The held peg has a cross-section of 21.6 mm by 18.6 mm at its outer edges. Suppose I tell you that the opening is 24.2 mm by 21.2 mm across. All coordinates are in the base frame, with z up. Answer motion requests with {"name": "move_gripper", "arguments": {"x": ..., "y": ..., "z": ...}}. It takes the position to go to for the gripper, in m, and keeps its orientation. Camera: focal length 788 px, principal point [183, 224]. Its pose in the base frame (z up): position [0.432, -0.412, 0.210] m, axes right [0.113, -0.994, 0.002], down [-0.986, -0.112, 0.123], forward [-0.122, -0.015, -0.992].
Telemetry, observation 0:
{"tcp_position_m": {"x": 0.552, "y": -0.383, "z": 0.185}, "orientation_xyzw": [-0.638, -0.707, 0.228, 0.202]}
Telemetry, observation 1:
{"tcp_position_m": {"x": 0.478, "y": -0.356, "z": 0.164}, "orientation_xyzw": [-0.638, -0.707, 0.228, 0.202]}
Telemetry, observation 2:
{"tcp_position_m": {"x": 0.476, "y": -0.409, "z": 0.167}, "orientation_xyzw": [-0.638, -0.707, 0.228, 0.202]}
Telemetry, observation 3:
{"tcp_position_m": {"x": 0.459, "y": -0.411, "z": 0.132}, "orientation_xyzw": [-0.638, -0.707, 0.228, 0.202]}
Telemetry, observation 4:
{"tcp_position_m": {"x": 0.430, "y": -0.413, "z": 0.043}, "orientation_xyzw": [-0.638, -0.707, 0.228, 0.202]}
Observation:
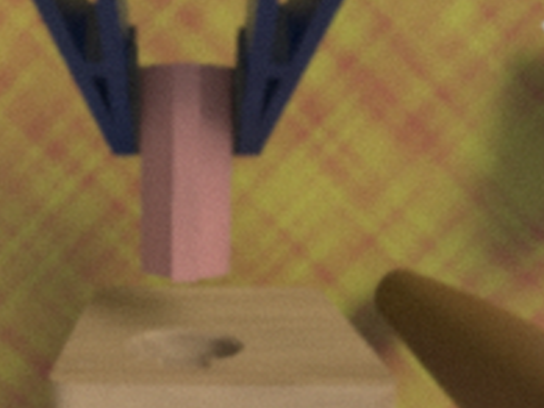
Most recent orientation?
[-0.638, -0.707, 0.228, 0.202]
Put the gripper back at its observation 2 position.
{"name": "move_gripper", "arguments": {"x": 0.476, "y": -0.409, "z": 0.167}}
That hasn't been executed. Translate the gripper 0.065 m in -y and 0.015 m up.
{"name": "move_gripper", "arguments": {"x": 0.430, "y": -0.478, "z": 0.058}}
